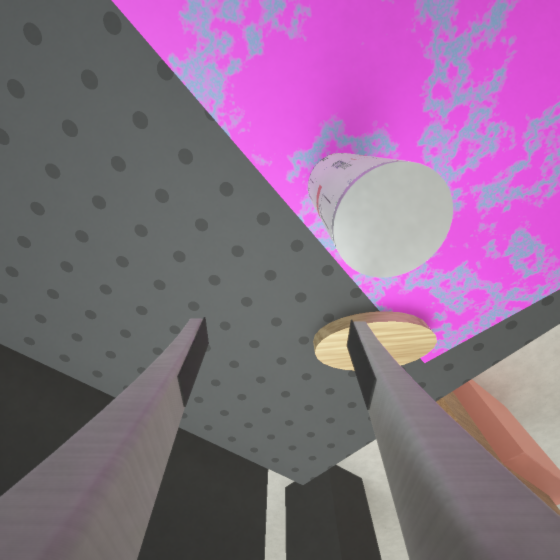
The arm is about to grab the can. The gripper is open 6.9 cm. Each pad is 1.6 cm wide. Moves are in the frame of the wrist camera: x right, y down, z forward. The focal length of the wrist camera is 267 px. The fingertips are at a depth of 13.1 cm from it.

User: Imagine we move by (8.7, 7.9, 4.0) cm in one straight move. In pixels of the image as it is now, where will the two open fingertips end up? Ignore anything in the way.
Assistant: (360, 442) and (468, 444)

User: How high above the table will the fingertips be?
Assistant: 14.8 cm

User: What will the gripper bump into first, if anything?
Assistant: Nothing

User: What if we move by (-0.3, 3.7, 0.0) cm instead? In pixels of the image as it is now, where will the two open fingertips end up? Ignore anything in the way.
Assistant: (201, 406) and (342, 408)

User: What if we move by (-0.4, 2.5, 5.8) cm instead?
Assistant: (224, 350) and (321, 352)
